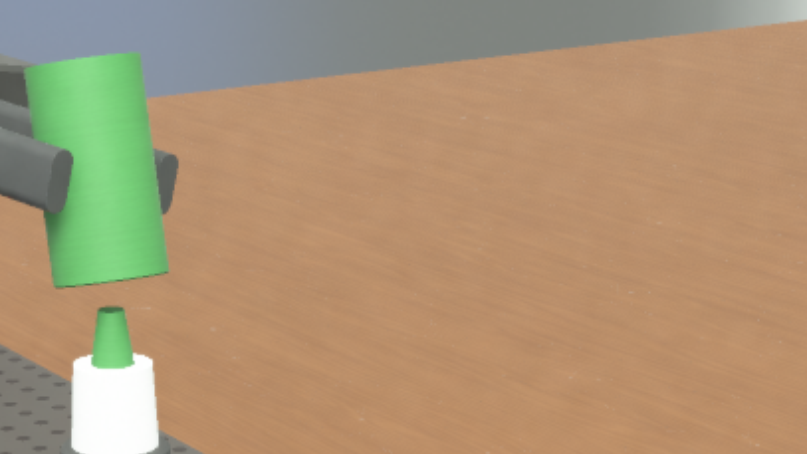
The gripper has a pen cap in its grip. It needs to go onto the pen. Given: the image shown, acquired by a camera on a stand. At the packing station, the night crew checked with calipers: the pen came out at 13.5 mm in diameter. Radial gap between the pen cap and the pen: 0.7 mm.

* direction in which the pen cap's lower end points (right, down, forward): [0.13, 0.99, 0.05]
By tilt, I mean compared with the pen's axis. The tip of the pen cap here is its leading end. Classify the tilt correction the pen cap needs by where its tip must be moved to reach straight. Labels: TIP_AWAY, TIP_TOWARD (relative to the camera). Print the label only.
TIP_AWAY
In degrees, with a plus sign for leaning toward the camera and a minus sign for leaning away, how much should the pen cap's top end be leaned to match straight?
+12°
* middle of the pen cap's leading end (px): (111, 280)
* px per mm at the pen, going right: 6.6
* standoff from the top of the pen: 4.0 mm
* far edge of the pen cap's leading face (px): (112, 278)
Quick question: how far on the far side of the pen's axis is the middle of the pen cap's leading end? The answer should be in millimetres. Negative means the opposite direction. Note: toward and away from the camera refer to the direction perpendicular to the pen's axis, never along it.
2.4
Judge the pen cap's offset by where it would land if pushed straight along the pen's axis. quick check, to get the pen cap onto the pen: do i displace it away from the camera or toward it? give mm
toward the camera, 2.4 mm
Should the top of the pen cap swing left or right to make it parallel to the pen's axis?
right
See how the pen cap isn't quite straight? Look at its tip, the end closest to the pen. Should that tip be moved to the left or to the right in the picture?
Left
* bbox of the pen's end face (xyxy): [97, 306, 124, 312]
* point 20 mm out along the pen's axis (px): (107, 180)
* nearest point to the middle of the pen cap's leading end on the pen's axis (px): (110, 284)
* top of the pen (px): (111, 309)
